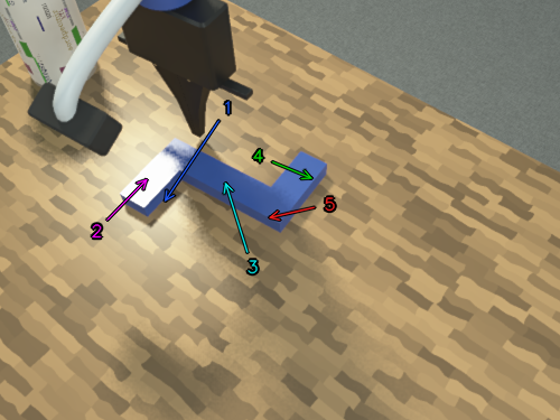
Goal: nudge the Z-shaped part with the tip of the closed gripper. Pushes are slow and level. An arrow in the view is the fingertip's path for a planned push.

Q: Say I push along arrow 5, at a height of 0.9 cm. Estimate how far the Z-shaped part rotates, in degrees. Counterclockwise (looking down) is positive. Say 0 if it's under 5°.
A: -10
